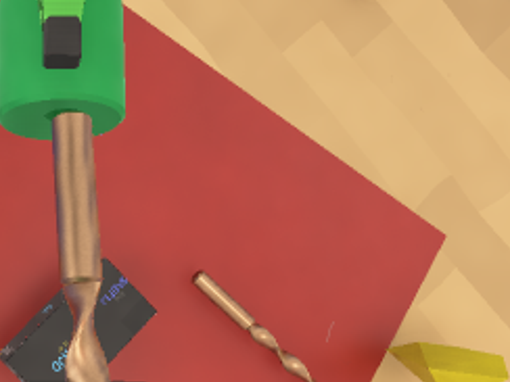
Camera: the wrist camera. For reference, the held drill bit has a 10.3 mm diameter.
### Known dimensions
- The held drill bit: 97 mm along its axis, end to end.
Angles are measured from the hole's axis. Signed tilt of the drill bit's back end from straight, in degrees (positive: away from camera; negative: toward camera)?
-6°
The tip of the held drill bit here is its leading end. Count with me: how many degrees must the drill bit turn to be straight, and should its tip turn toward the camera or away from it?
6 degrees, toward the camera.
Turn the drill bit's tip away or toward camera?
toward
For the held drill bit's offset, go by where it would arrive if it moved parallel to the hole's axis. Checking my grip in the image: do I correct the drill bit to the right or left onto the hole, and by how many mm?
Left, 1.6 mm
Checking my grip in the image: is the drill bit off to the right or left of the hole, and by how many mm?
Right, 1.6 mm
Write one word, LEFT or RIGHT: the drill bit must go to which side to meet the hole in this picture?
LEFT
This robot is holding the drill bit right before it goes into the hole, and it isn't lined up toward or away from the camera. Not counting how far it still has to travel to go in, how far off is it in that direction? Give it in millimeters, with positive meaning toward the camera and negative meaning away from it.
+14.5 mm
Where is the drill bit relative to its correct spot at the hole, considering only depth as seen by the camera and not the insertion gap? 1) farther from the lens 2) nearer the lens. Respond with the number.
2
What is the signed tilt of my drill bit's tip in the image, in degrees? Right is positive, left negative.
-3°
